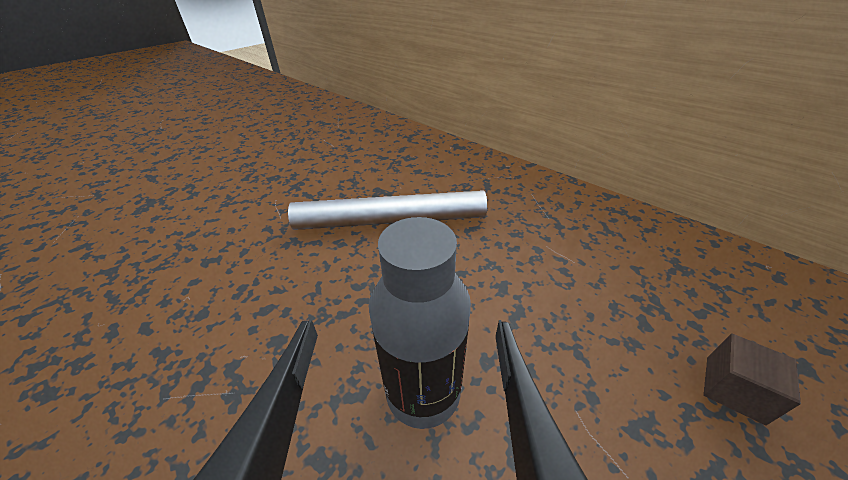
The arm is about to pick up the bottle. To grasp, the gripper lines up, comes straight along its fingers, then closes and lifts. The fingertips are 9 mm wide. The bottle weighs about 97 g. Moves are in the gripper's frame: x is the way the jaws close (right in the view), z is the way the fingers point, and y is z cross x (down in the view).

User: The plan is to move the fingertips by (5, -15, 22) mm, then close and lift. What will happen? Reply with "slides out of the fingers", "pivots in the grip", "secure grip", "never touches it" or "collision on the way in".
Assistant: secure grip

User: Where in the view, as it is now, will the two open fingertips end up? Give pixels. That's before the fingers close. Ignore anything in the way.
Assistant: (333, 250) and (506, 250)

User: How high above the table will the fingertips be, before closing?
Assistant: 111 mm

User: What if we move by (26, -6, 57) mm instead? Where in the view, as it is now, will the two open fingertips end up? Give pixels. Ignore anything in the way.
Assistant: (403, 210) and (541, 210)

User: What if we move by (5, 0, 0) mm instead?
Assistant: (330, 327) and (512, 328)

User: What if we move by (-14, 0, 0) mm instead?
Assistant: (274, 326) and (454, 328)
